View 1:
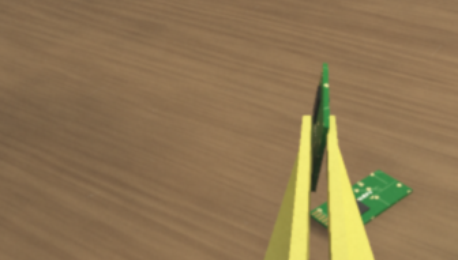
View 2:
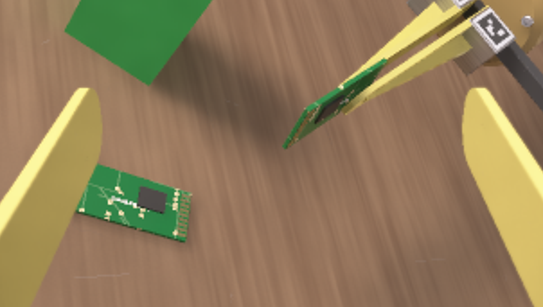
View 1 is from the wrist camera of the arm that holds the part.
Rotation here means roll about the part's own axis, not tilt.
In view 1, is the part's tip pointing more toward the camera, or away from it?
Away

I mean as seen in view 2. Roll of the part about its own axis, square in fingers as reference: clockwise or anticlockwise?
Anticlockwise

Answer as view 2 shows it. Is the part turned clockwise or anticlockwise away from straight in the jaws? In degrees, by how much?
Anticlockwise, 10 deg

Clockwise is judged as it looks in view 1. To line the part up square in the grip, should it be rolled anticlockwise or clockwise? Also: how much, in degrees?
Anticlockwise, 10 deg

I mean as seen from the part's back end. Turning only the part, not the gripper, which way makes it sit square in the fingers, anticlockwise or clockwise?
Anticlockwise
